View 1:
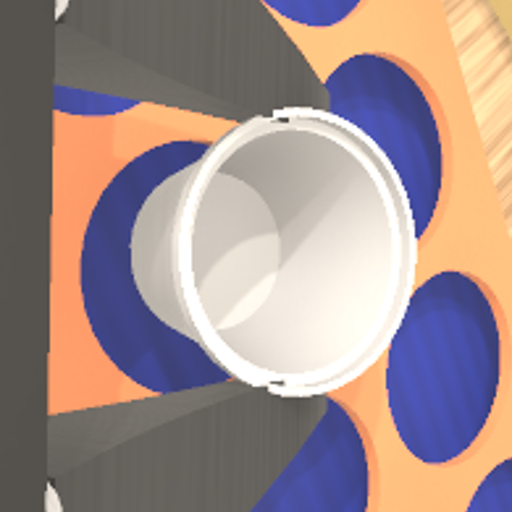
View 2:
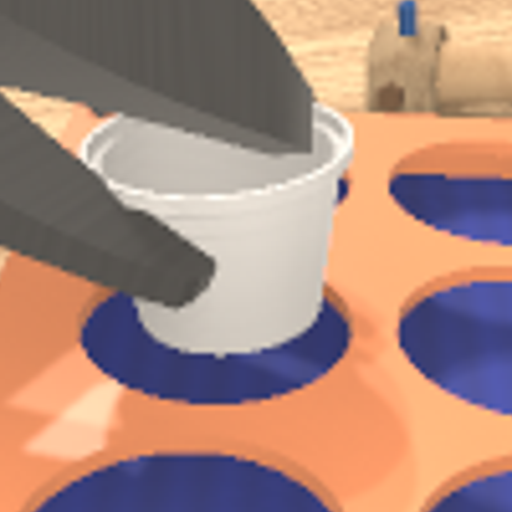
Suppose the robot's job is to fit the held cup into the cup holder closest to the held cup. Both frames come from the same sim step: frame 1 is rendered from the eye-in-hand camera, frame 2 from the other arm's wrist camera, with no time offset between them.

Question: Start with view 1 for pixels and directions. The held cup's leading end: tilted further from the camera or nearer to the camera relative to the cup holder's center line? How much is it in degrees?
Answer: 5.6° further
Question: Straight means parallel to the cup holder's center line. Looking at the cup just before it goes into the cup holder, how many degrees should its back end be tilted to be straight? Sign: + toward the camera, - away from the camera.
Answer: -5.6°
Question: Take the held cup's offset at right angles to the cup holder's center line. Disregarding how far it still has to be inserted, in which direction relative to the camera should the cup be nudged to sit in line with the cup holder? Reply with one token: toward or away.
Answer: toward
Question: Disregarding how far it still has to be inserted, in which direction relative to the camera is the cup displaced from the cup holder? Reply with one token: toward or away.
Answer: away
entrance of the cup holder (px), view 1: (200,267)
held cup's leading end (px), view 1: (210,251)
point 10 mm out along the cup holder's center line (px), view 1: (240,269)
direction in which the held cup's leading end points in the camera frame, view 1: [-0.60, 0.02, 0.80]
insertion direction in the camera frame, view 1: [-0.67, 0.01, 0.74]
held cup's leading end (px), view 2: (231,306)
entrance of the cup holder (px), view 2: (216,320)
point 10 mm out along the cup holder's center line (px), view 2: (216,260)
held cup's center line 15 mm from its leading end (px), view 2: (222,210)
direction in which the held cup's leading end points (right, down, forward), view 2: [0.04, 0.86, 0.50]
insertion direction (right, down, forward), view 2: [-0.04, 0.84, 0.55]
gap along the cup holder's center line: 1.3 mm
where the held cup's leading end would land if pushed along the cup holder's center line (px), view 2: (231,314)
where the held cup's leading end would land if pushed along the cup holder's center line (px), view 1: (205,251)
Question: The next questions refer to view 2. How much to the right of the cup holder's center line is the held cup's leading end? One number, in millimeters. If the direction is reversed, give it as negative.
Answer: 2.0
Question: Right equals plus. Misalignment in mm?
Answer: 2.0 mm
